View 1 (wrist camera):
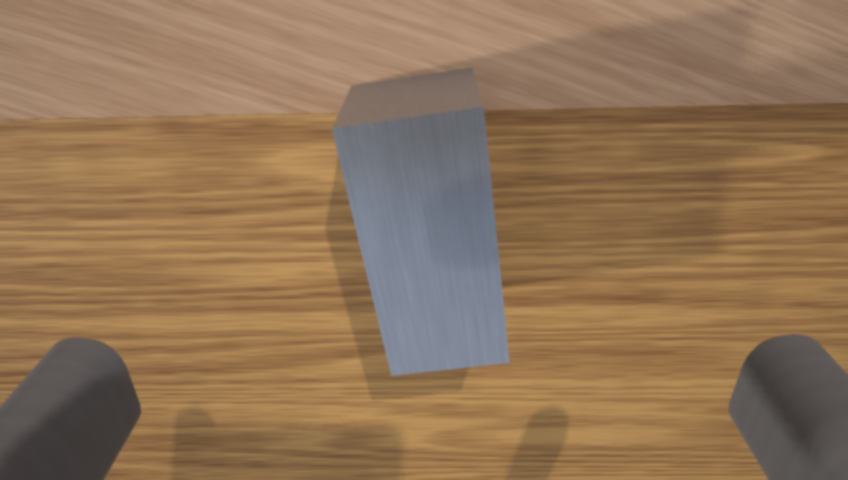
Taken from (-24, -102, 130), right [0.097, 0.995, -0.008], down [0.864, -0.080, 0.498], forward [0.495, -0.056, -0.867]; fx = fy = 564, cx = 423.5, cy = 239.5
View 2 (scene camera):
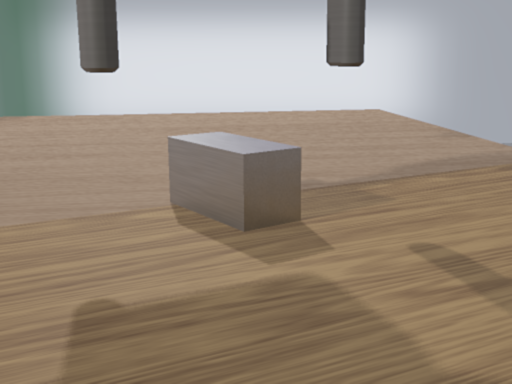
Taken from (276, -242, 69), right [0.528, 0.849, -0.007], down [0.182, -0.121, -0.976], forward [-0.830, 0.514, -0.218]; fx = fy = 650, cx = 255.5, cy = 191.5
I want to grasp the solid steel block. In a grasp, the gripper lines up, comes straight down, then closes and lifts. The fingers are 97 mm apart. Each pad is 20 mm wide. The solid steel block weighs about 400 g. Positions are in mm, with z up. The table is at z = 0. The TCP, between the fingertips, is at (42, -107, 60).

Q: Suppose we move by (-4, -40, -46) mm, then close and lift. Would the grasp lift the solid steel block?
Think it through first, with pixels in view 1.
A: Open fingertips: (57, 237) and (468, 234)
Their height above the table: 14 mm
Way in: a finger hits the solid steel block at (494, 301).
Answer: No.

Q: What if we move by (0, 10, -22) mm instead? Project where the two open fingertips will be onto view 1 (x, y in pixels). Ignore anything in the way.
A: (237, 295) and (731, 293)

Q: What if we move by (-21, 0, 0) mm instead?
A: (90, 274) and (754, 270)
